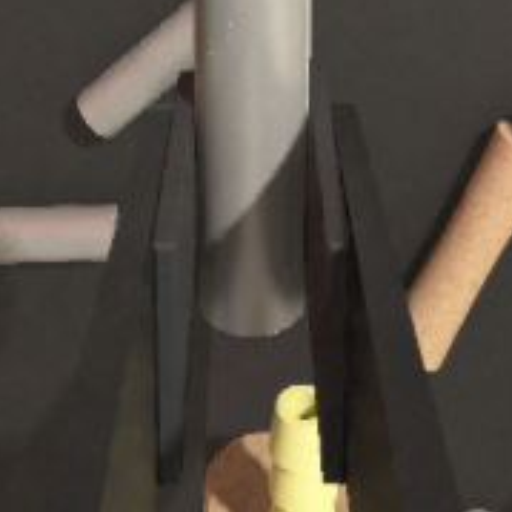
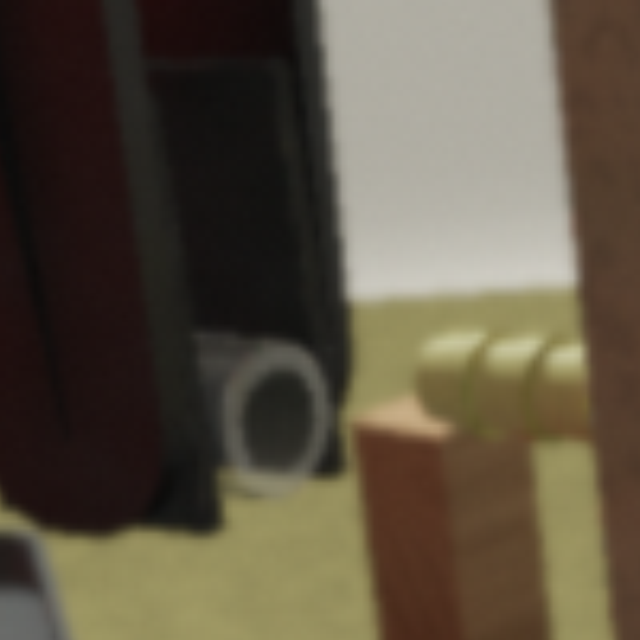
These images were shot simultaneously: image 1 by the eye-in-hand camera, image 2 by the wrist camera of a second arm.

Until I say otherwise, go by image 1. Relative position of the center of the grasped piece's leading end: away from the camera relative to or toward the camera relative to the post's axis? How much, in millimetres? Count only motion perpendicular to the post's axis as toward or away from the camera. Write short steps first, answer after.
Image 1: leading end at (251, 300), post at (304, 405)
Image 2: leading end at (278, 421), post at (440, 380)
Let g be the gap along the axis, d the offset away from image 1's camera, and s the offset to the right in image 1
s ≈ -6.0 mm
In image 1 it looks 10.1 mm out along the axis: 0.74 g + 0.67 d + 0.02 s = 10.1
In image 2 it looks 4.4 mm across the axis (down is positive): 0.93 d - 0.36 s = 4.4
Solving: g = 11.6 mm, d = 2.4 mm
=> away, 2.4 mm

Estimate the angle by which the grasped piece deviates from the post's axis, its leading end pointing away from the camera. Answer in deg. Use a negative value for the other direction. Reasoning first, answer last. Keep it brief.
Leading end at (251, 300)
30 mm back along its center line: (251, 52)
If it were straight, that would be at (251, 52)
The difference has a component of 0.0 px toward the camera
At about 4.12 px/mm, that's 0.0 / 4.12 = 0.0 mm
Its rear end leans asin(0.0 / 30) = 0° that way
=> 0

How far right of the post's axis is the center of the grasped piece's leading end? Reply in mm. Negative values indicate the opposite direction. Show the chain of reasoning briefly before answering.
Leading end at (251, 300), post at (304, 405)
Gap along the axis ≈ 11.6 mm
Pushed straight on, it lands at (251, 388)
Its miss has a component of 52.5 px left
Scale that way ≈ 8.79 px/mm
Offset = 52.5 / 8.79 = 6.0 mm
=> -6.0
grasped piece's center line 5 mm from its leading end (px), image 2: (231, 416)
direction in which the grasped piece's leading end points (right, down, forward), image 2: [0.80, 0.10, -0.59]
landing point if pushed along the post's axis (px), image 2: (395, 435)
